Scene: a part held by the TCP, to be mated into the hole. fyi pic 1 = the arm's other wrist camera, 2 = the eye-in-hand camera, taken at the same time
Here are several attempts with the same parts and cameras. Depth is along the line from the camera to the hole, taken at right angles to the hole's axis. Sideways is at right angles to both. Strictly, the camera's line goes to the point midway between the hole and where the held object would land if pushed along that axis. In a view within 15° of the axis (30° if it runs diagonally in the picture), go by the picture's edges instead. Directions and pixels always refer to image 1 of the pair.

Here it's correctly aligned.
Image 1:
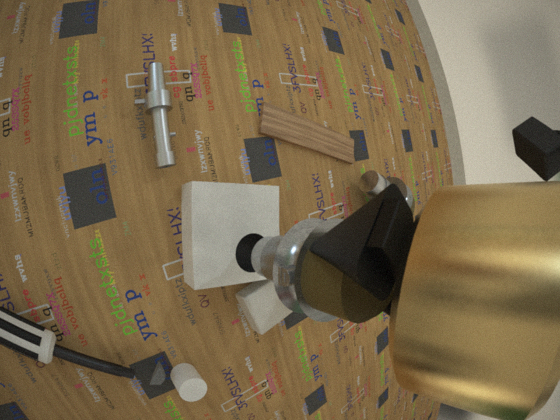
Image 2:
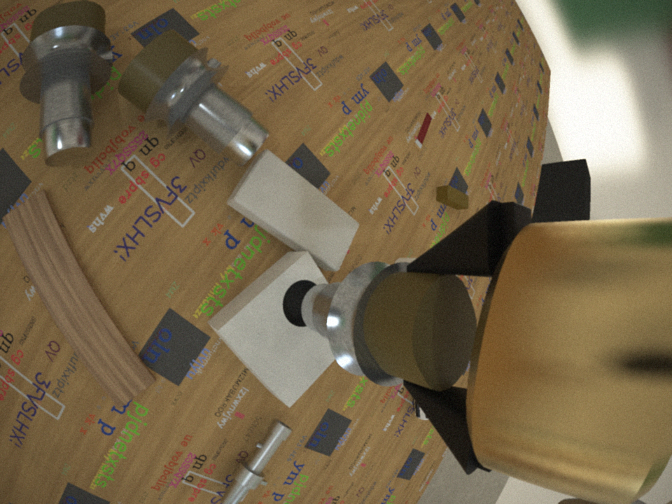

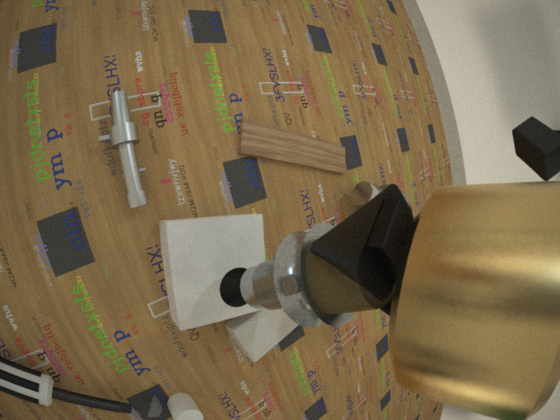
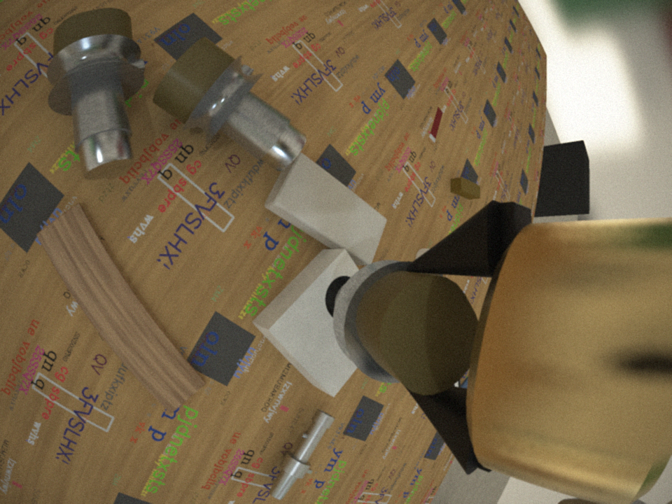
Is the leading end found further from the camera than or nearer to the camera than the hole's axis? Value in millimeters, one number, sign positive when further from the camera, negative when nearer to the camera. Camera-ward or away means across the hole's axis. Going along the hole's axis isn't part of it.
0.4

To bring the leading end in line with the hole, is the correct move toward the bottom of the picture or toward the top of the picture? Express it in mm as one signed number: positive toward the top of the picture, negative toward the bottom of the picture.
-5.6

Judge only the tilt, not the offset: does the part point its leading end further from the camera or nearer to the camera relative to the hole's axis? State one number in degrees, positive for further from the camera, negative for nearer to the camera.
-1

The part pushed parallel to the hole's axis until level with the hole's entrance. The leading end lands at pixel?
[242, 281]

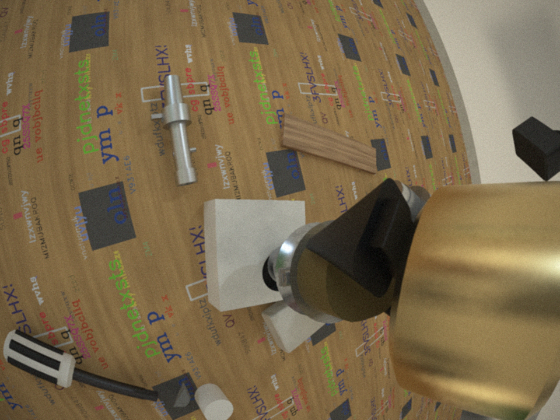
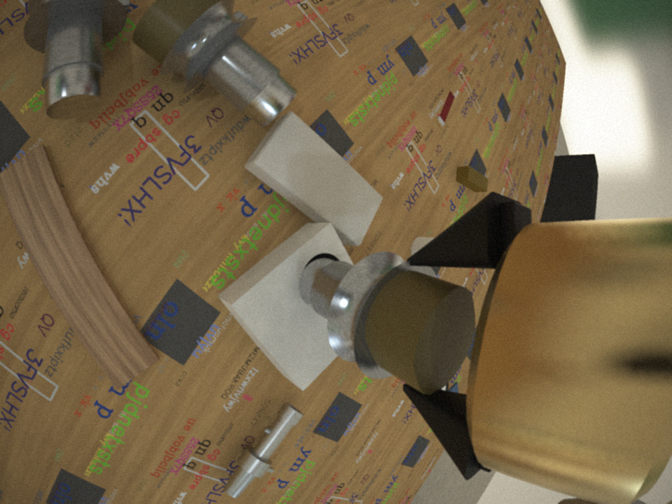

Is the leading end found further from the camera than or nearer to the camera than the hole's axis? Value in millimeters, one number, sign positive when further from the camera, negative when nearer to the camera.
0.7

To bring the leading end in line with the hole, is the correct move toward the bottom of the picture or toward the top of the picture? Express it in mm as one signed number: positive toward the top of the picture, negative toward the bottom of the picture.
-5.9

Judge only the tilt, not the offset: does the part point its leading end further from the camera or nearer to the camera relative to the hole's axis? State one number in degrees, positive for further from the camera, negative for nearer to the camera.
9

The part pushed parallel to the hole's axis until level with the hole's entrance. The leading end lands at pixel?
[282, 264]

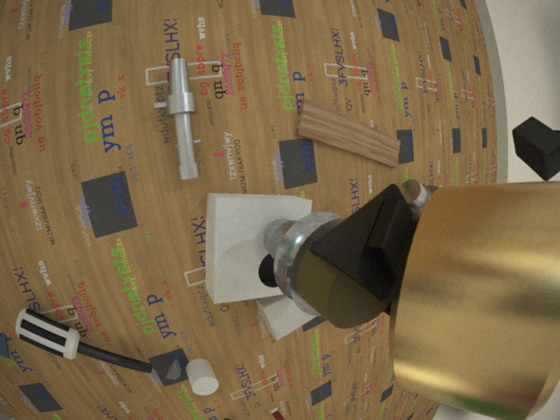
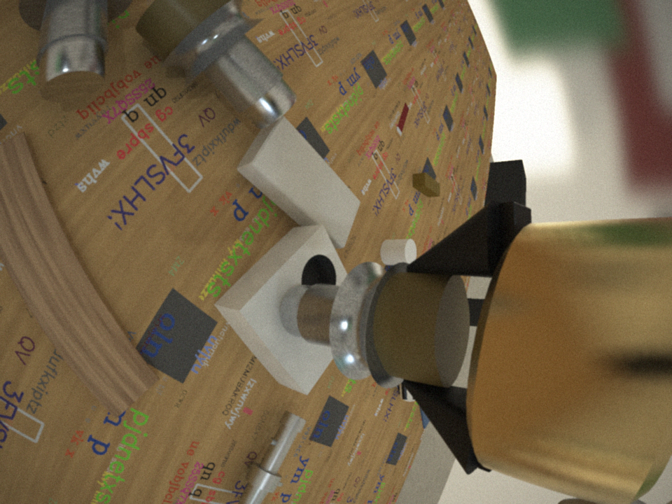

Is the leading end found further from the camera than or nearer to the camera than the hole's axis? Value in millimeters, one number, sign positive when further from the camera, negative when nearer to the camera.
-15.1

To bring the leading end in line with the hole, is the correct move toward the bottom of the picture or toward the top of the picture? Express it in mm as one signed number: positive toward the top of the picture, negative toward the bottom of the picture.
-21.8

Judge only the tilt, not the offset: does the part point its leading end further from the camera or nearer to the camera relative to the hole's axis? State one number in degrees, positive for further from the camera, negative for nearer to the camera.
0

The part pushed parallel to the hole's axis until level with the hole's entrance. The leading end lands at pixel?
[279, 236]

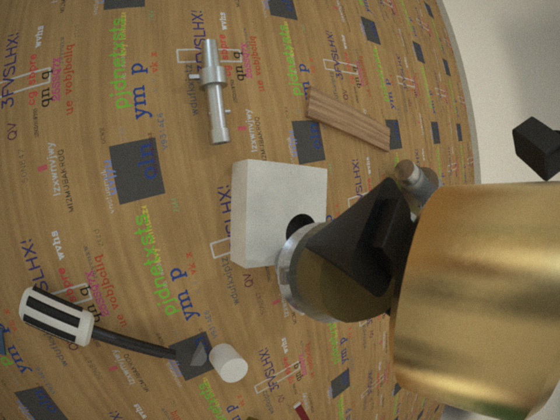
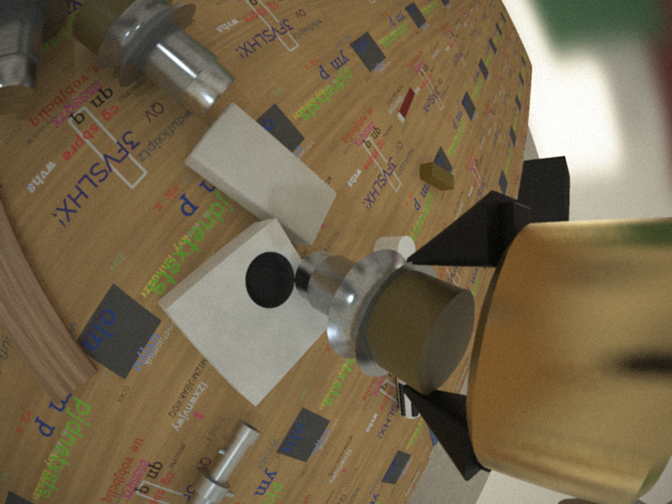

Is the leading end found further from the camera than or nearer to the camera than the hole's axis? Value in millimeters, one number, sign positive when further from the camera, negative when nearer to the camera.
-6.7

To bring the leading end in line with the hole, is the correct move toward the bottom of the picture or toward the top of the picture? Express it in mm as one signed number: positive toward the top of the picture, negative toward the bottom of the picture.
25.1

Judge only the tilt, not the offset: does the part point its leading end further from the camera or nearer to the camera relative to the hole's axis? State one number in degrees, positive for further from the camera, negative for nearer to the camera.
16

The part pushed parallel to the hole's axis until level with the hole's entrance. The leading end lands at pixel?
[287, 261]

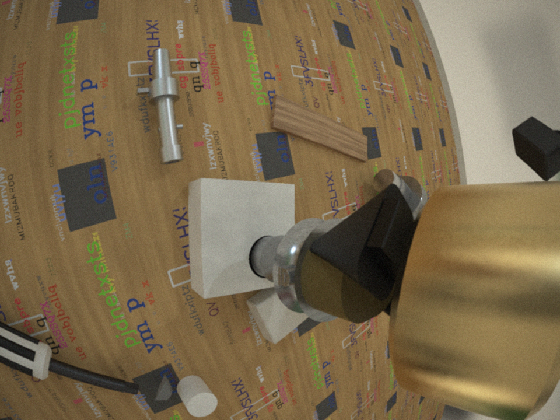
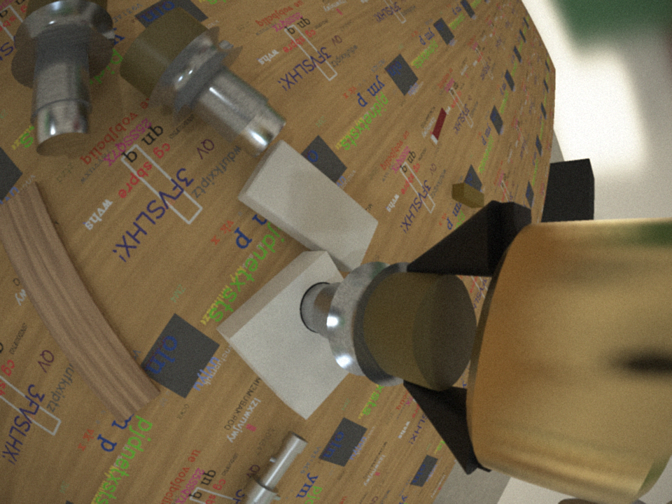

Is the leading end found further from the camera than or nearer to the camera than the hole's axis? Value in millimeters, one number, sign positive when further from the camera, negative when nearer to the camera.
0.2

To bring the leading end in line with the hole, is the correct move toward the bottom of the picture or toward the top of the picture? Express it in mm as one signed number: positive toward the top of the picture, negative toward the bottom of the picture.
-0.5

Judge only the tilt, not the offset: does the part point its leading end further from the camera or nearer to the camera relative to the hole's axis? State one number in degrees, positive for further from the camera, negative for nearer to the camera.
0

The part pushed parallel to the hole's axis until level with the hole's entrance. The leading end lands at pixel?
[267, 256]
